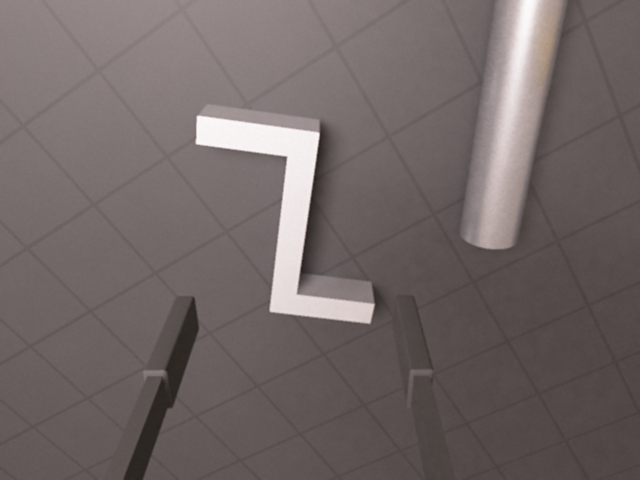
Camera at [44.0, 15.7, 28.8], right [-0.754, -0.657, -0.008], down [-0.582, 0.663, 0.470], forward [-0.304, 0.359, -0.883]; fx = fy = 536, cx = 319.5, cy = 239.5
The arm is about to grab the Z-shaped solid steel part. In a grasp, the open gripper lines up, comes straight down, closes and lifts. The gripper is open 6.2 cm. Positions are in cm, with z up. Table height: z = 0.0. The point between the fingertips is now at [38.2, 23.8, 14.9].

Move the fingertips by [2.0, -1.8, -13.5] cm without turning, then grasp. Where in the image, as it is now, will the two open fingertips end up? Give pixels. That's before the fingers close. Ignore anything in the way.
[240, 115] and [360, 114]

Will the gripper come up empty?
Yes.
